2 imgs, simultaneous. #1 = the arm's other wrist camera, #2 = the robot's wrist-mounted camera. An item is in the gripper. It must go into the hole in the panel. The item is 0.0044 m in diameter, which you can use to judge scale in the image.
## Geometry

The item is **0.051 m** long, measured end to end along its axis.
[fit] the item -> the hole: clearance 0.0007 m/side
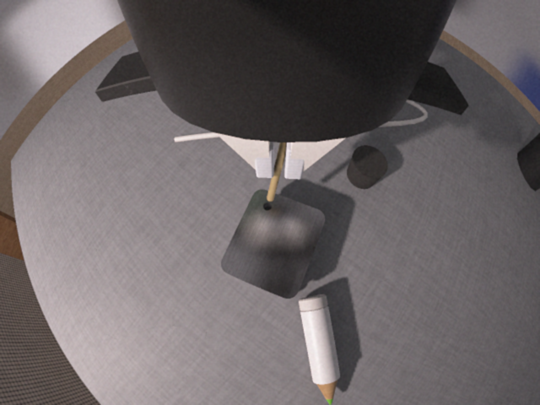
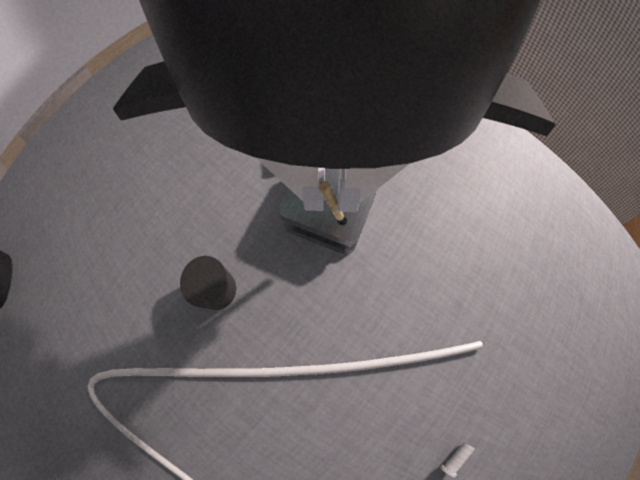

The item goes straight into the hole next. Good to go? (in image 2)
Not yet. Swing the item's rear end 8 degrees right and 16 degrees away from the camera, pivoting on its bottom. Move the item 1.8 mm right and 1.9 mm away from the camera. Then guide it straight in.
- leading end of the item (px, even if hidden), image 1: [270, 199]
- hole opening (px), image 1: [267, 206]
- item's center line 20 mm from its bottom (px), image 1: [275, 177]
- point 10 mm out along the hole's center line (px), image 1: [266, 200]
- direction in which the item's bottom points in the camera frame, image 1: [-0.16, 0.59, 0.79]
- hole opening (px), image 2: [342, 220]
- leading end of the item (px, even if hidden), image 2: [339, 216]
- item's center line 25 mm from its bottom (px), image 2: [333, 204]
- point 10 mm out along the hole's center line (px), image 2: [343, 212]
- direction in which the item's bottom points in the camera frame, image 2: [0.17, 0.15, 0.97]
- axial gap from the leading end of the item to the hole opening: 8.6 mm
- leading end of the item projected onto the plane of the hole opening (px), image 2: [338, 223]
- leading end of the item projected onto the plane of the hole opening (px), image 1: [270, 204]
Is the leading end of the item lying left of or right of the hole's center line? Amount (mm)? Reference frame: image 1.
2.2 mm right
